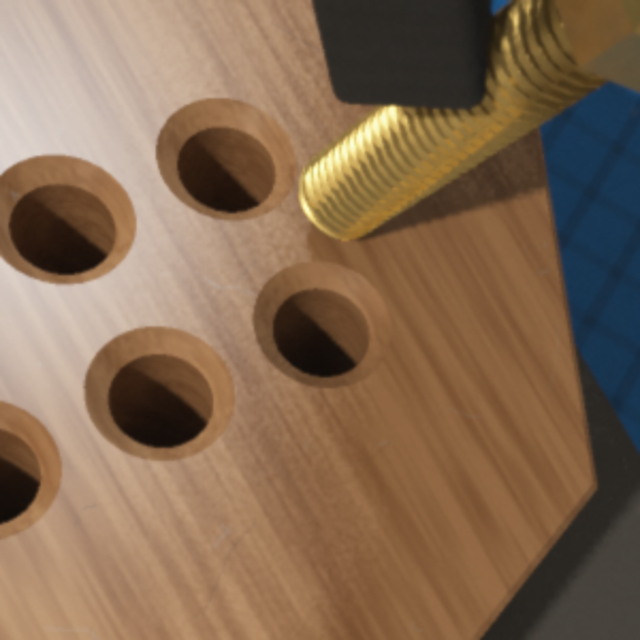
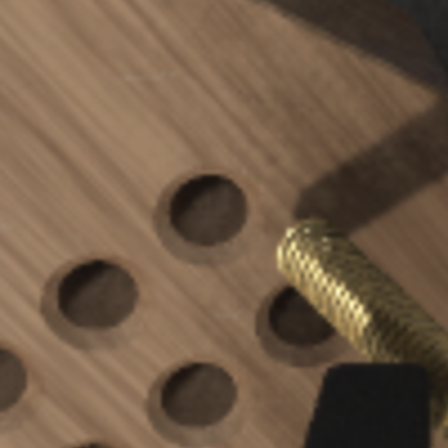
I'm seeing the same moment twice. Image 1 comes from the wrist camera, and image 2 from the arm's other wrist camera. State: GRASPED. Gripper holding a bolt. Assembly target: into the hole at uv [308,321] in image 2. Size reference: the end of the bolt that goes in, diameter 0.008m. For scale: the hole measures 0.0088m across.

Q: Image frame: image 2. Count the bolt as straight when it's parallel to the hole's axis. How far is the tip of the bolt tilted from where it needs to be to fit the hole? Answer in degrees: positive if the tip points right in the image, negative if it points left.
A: -18.2°
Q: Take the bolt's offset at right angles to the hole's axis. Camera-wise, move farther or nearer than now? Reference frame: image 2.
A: Farther
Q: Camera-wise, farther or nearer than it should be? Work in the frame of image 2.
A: Nearer
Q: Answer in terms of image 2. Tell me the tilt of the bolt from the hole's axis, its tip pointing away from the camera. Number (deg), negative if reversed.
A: -12.3
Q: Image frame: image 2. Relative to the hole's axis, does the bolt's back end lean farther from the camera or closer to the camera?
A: farther
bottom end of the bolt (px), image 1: [337, 198]
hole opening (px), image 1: [323, 324]
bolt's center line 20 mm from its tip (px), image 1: [448, 119]
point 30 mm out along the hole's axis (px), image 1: [361, 133]
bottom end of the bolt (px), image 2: [306, 247]
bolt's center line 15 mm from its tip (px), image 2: [375, 314]
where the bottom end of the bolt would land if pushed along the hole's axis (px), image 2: [302, 235]
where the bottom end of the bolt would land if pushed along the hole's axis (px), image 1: [334, 215]
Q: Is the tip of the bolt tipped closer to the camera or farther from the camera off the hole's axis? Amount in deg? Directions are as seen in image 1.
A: 6.5° farther
